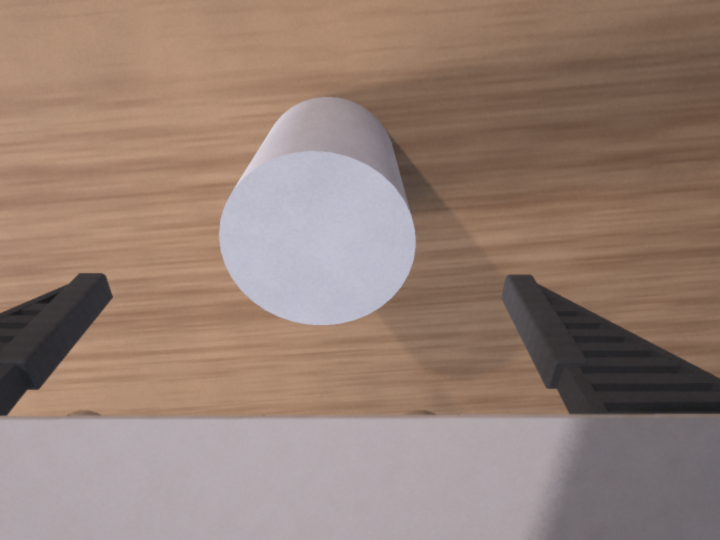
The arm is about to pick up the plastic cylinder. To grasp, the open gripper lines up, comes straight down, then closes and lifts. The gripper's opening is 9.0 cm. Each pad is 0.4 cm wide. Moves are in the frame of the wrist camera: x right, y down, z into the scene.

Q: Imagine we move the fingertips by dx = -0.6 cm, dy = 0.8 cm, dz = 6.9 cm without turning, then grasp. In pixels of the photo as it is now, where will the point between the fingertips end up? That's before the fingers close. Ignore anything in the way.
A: [314, 300]

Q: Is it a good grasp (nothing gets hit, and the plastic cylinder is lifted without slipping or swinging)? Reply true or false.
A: false

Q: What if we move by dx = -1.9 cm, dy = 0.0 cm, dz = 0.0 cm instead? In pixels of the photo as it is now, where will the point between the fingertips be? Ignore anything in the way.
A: [223, 286]

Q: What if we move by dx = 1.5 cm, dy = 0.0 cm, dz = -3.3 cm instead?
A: [382, 293]

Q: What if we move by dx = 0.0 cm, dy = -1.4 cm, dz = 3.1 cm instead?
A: [320, 236]

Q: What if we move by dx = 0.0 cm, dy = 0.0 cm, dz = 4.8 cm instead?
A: [324, 280]

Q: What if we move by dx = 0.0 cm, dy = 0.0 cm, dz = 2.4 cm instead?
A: [318, 282]

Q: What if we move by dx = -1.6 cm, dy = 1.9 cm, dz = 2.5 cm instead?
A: [262, 350]

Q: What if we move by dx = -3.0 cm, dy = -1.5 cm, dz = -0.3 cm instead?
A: [173, 220]
